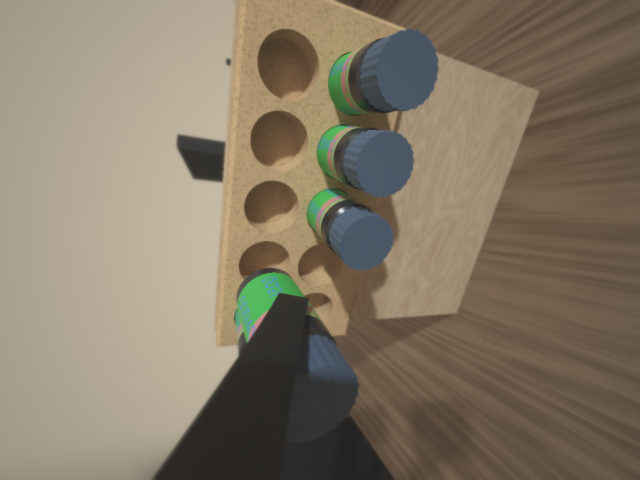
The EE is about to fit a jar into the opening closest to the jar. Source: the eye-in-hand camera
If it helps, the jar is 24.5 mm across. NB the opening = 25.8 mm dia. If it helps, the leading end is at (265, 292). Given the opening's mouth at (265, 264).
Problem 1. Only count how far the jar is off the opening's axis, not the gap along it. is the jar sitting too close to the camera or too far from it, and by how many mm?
too close to the camera, 2.0 mm
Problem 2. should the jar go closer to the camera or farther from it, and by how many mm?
farther from the camera, 2.0 mm
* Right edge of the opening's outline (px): (289, 257)
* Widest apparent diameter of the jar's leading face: 51 px
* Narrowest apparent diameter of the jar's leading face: 41 px
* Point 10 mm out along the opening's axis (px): (268, 274)
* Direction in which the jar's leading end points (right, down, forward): [-0.42, -0.31, 0.85]
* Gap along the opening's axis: 0.0275 m
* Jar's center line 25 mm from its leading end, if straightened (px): (276, 331)
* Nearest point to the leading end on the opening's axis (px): (274, 293)
